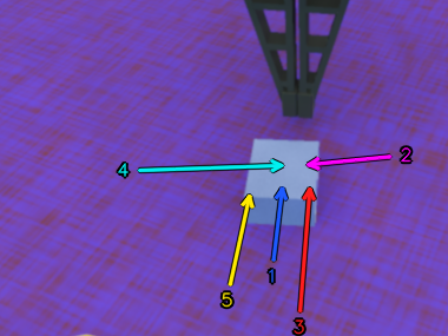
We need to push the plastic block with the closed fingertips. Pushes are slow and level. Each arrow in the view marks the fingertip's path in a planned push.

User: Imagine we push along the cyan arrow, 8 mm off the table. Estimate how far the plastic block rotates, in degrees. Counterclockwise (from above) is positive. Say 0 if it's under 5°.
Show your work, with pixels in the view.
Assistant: The push goes from [139, 170] to [281, 165].
In the view, it goes mostly right.
The center of mass is at [283, 181].
The push's line passes above the center of mass.
Pushing right, above the center of mass, turns it clockwise.
Answer: -30
